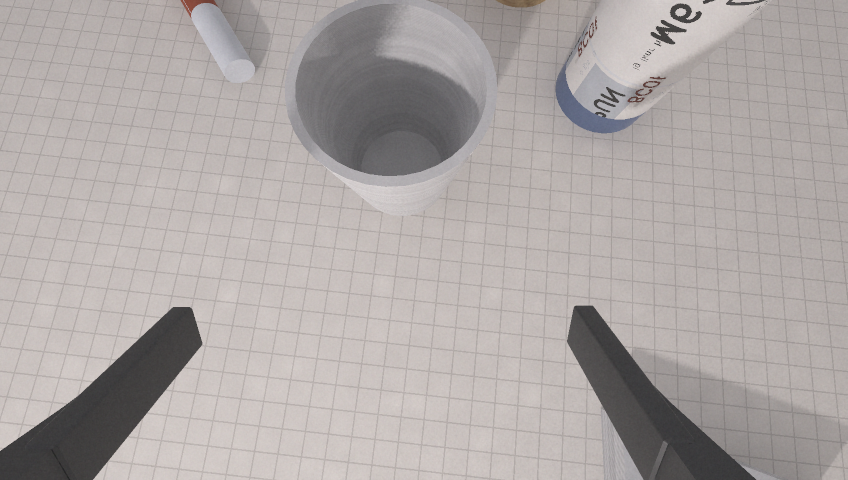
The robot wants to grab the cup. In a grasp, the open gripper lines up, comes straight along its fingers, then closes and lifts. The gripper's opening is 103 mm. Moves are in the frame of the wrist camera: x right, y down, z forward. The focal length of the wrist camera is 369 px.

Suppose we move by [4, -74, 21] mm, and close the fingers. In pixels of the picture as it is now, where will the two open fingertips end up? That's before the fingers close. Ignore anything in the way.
[247, 89] and [556, 90]

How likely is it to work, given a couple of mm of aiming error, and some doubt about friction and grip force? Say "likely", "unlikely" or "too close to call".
likely
